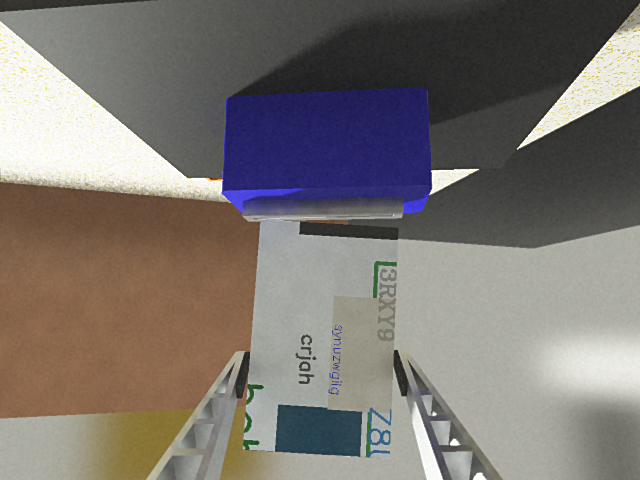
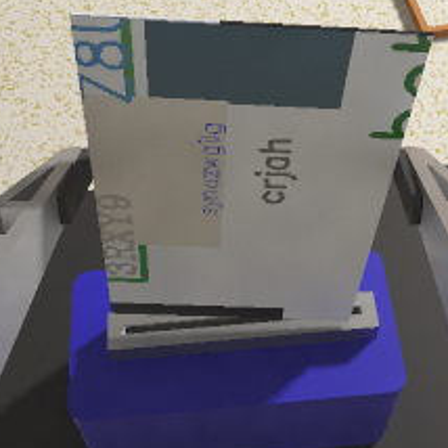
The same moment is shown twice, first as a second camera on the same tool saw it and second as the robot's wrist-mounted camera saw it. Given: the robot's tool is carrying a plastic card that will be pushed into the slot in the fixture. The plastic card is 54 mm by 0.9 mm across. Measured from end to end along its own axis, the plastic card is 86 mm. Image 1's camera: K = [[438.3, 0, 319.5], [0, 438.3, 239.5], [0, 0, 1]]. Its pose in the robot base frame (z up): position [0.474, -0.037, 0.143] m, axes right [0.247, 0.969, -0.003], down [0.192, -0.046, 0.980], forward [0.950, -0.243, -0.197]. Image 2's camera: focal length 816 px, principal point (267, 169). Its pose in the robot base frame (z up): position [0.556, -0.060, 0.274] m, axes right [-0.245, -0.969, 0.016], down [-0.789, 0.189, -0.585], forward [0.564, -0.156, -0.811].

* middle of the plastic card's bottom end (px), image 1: (329, 223)
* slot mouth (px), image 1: (322, 217)
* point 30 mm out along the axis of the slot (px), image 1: (322, 293)
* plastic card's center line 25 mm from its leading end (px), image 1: (325, 287)
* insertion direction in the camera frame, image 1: [0.00, -0.98, 0.20]
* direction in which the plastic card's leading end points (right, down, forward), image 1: [0.06, -0.99, 0.12]
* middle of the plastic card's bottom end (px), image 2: (231, 316)
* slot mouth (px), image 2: (243, 320)
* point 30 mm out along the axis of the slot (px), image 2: (242, 255)
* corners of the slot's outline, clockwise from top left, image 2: (127, 326), (356, 307), (358, 313), (127, 333)
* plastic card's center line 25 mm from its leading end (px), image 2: (236, 254)
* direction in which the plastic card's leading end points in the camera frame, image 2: [-0.07, 0.64, 0.76]
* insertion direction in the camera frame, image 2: [-0.02, 0.59, 0.81]
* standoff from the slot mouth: 3 mm
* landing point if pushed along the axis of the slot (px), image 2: (231, 321)
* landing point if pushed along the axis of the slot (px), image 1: (329, 216)
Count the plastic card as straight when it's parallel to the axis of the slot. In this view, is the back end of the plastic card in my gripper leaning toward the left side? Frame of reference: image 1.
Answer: Yes
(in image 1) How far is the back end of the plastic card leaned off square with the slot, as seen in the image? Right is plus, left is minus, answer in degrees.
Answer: -3°
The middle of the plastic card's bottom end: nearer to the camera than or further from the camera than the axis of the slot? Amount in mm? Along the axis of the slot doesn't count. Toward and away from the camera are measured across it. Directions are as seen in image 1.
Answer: 0 mm
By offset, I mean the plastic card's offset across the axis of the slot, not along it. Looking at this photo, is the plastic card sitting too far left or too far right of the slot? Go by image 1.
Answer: It's sitting too far right.
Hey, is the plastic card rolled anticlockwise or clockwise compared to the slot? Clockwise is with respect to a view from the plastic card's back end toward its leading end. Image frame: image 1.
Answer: clockwise
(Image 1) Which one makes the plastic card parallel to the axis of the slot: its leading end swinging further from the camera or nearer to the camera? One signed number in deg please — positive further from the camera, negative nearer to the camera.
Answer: +4
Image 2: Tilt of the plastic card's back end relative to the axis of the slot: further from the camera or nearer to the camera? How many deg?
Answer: 4° further
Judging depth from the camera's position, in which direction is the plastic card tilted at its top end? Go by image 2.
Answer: Away from the camera's position
